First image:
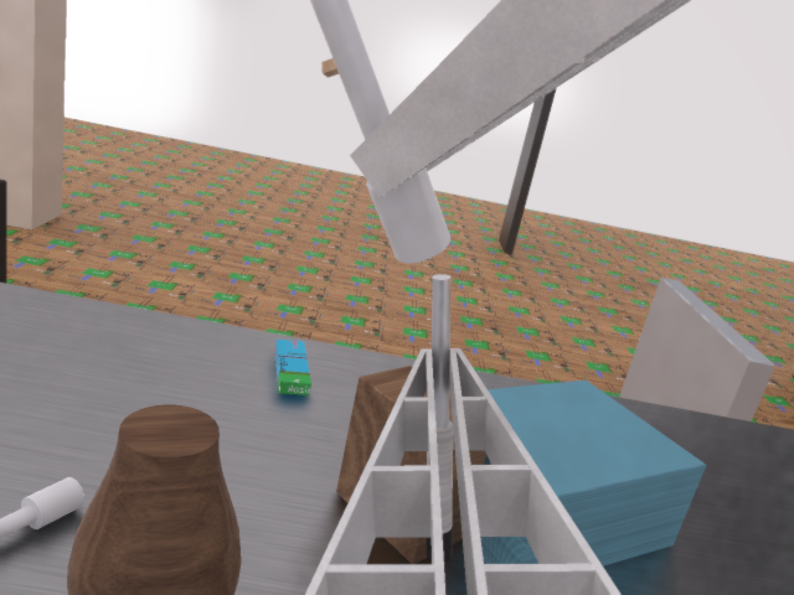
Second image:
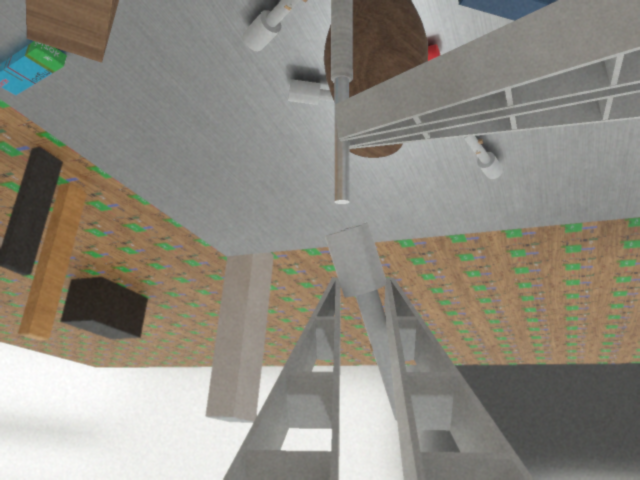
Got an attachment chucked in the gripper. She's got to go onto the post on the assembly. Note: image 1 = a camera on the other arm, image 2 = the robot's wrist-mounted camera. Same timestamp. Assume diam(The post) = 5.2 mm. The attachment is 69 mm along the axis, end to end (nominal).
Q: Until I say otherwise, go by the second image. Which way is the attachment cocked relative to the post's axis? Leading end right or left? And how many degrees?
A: left, 17 degrees

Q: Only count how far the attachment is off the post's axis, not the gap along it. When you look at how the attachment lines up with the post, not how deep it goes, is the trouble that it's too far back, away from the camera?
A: Yes

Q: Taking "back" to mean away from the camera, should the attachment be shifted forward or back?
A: forward

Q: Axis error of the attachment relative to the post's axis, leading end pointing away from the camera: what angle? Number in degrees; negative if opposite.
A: -14

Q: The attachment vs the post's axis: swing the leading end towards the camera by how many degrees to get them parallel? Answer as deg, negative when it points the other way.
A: -14
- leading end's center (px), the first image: [423, 247]
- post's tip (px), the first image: [441, 277]
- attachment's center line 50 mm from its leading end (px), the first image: [355, 70]
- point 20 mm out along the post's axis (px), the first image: [442, 205]
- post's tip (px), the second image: [342, 202]
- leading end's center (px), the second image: [346, 228]
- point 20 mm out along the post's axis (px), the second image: [342, 259]
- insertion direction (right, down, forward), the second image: [0.01, -0.98, 0.20]
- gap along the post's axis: 8.3 mm
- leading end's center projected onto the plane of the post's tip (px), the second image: [346, 205]
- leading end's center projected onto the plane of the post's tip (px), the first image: [423, 276]
